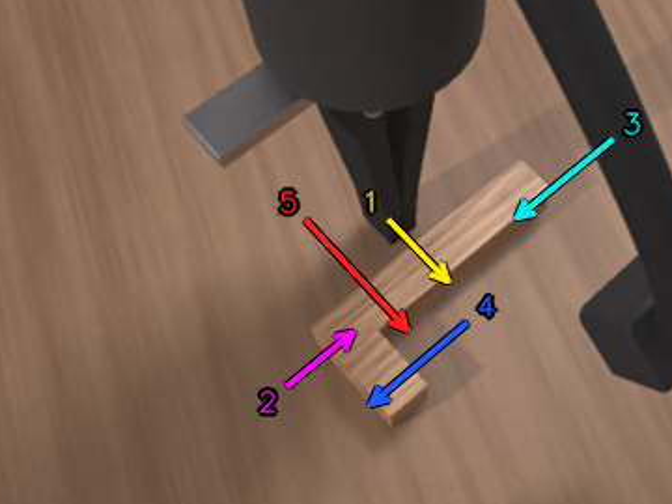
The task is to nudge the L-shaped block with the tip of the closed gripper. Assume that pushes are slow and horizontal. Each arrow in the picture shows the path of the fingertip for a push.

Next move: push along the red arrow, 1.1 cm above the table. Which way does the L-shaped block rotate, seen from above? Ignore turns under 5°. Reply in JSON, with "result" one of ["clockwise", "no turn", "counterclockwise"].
{"result": "counterclockwise"}
